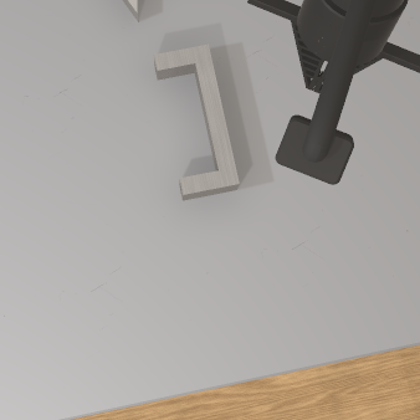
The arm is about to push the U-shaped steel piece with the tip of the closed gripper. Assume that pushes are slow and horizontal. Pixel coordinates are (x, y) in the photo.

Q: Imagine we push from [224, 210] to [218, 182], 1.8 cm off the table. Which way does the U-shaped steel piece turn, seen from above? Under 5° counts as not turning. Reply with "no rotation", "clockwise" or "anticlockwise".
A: no rotation

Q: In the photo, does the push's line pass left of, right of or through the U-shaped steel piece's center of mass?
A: Through it

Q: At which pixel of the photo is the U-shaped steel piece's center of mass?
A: [205, 120]

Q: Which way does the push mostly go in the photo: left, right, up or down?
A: up
